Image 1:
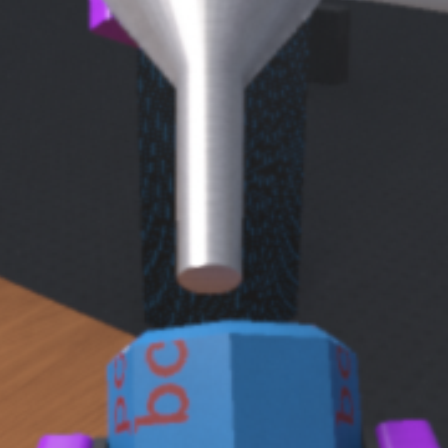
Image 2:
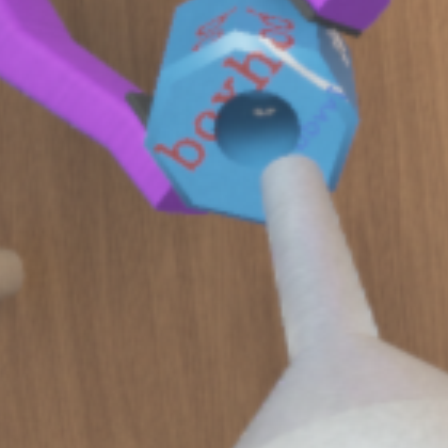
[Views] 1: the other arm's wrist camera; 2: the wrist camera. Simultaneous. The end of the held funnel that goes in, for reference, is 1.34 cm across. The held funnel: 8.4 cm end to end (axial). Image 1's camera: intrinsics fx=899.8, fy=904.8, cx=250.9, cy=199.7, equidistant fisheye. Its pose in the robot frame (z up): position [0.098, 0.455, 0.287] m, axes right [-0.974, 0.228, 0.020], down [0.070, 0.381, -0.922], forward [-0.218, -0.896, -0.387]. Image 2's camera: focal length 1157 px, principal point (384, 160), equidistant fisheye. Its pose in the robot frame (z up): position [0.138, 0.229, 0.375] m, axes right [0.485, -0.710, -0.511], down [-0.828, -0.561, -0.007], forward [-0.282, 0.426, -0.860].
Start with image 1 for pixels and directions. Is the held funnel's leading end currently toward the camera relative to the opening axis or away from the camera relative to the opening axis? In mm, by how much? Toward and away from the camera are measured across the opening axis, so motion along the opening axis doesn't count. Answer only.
Away, 6.8 mm
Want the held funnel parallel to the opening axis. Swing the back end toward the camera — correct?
Yes
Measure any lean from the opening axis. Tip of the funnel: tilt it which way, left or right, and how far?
2° to the right
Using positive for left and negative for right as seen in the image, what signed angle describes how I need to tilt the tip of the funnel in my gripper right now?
-2°
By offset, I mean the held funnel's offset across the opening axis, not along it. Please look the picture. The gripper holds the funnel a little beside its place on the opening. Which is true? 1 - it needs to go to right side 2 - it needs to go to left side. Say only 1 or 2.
1
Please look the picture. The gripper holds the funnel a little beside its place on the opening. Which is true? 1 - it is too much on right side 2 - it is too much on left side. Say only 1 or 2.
2
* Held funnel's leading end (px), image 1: (209, 279)
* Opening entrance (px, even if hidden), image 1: (218, 347)
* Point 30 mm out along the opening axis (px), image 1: (212, 172)
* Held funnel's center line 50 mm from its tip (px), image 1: (210, 57)
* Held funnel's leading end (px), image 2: (291, 181)
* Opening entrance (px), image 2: (256, 129)
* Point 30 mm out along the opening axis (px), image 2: (253, 215)
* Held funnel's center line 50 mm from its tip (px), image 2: (348, 398)
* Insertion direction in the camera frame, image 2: [-0.08, -0.47, 0.88]
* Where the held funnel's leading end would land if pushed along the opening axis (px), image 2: (291, 145)
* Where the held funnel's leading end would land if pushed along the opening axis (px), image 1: (212, 356)
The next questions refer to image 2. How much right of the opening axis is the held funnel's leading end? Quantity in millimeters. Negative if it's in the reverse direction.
+6.2
